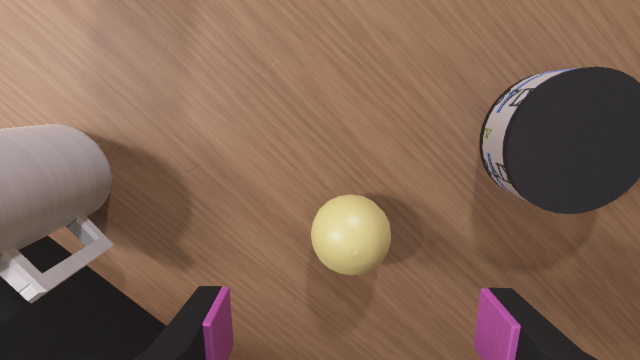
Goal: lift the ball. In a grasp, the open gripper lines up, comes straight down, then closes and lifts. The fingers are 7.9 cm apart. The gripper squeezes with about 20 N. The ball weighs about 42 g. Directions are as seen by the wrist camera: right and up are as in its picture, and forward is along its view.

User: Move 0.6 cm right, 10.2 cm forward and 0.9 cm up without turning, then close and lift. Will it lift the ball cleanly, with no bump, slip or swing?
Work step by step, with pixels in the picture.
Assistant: Open fingertips: (284, 234) and (409, 235)
Their height above the table: 3.1 cm
Way in: clear.
The fingers overlap it by 2.0 cm from their tips.
Width at the pads: 4.9 cm
Once gripped, the pads press on it about 10° from head-on.
Weight: about 42 g
Center of mass: (350, 234), 0.2 cm horizontally from the middle of where it's gripped
The pads can hold that.
Answer: Yes.

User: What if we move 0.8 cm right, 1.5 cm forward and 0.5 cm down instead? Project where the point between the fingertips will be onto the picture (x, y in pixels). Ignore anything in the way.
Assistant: (370, 312)

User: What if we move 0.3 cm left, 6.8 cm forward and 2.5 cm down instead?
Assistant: (335, 311)
